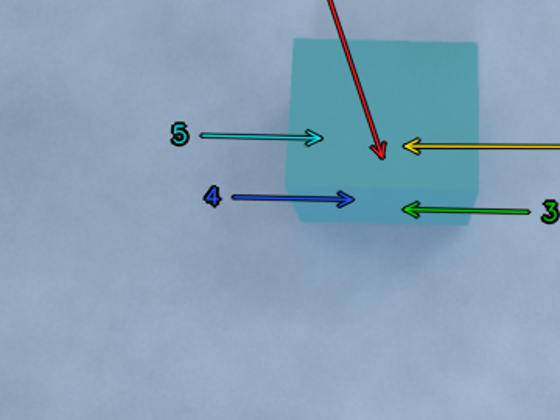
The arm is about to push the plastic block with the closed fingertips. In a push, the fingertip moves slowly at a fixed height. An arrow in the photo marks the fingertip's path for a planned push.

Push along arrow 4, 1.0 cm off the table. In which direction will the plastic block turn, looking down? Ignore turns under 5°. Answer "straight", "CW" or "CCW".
CCW
